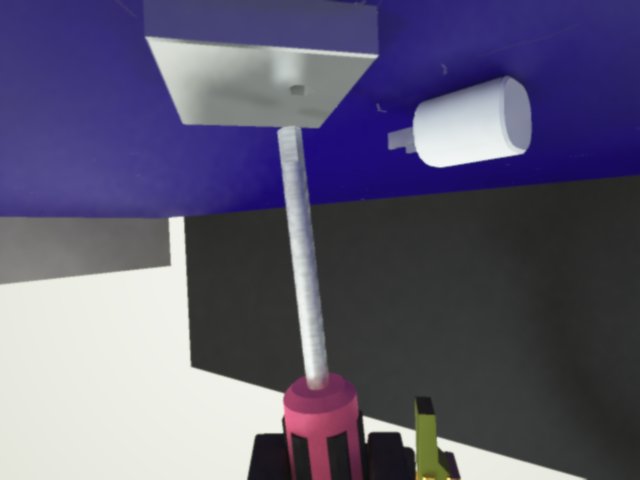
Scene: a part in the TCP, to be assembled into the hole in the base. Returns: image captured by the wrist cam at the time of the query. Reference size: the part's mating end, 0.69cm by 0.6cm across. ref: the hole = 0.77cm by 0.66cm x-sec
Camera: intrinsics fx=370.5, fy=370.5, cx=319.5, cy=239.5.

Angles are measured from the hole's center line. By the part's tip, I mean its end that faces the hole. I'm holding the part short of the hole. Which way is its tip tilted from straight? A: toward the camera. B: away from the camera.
A
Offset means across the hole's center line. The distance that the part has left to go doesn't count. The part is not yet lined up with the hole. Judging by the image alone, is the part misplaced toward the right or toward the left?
Toward the left
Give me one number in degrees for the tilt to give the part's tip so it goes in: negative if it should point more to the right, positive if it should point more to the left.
-4°
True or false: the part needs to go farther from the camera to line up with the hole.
False
